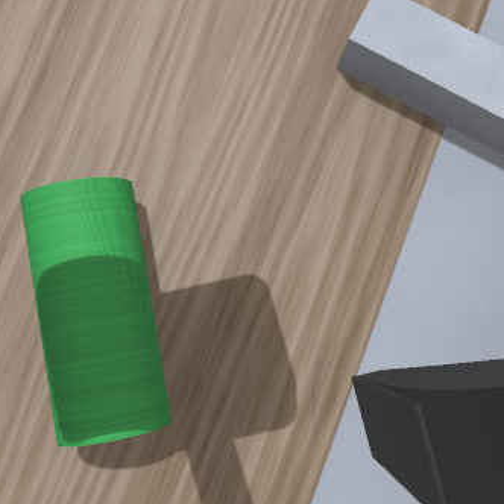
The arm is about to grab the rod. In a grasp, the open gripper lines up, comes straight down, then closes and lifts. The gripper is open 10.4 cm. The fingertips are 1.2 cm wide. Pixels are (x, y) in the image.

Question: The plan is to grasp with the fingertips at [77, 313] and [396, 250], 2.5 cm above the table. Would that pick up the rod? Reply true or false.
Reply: false
